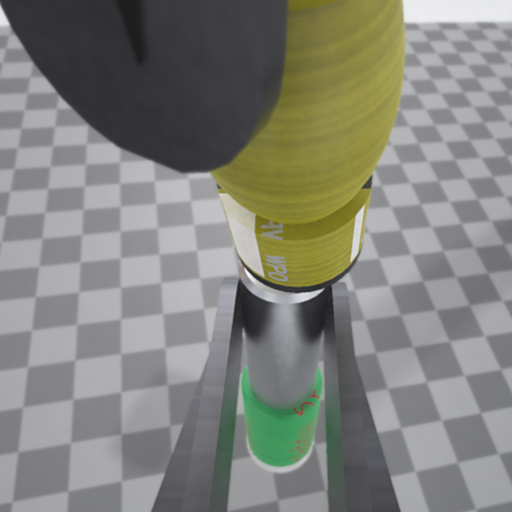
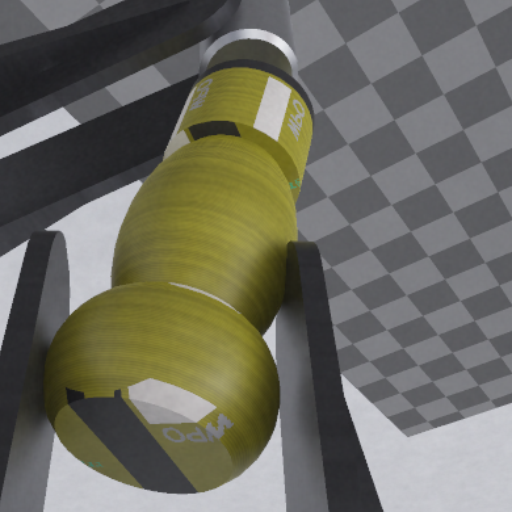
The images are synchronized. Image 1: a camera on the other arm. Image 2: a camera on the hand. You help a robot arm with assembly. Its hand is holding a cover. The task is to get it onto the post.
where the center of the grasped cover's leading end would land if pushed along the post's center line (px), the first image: (297, 265)
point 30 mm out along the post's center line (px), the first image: (290, 103)
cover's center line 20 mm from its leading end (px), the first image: (293, 150)
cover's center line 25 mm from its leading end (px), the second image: (216, 222)
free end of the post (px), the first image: (285, 262)
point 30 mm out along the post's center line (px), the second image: (257, 200)
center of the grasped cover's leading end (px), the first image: (299, 236)
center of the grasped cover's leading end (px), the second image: (250, 115)
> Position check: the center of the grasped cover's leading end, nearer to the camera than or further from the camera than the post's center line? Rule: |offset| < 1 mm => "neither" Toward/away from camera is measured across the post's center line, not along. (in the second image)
further
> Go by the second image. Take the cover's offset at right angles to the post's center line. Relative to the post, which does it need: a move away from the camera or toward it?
toward
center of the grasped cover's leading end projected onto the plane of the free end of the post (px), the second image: (249, 89)
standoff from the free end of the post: 7.3 mm
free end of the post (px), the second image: (248, 78)
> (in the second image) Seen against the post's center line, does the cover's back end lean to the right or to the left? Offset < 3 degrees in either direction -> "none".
left
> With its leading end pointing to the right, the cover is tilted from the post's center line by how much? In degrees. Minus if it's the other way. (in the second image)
13
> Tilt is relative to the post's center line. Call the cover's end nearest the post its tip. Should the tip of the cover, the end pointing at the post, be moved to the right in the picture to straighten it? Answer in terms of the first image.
No
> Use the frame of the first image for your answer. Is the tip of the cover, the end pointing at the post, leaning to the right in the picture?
Yes
